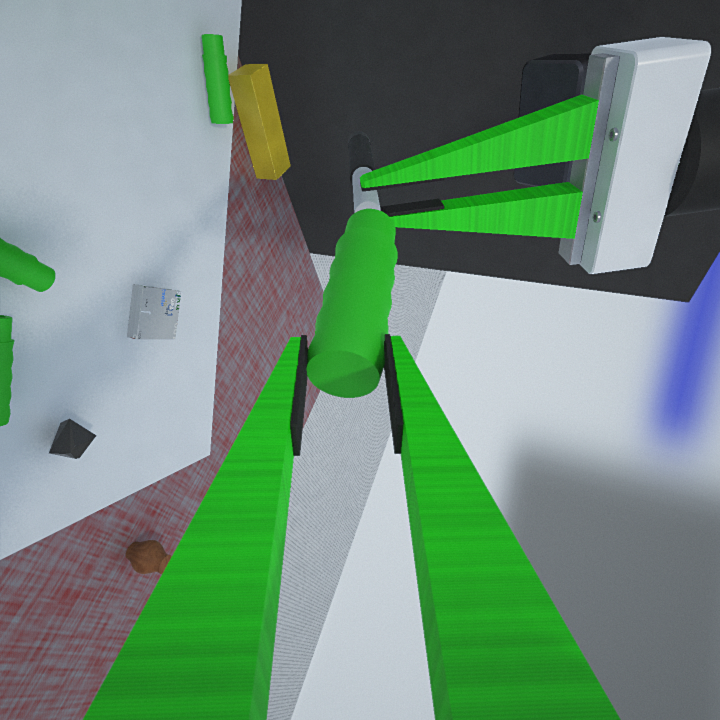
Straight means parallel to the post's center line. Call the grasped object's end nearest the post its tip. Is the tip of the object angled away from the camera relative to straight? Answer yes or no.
no
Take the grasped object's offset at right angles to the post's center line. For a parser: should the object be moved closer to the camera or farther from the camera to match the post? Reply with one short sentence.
It should be moved farther from the camera.
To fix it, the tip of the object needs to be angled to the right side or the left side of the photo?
It needs to be angled to the left side.
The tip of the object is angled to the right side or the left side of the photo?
It is angled to the right side.
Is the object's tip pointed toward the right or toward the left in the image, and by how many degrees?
Toward the right, 10°
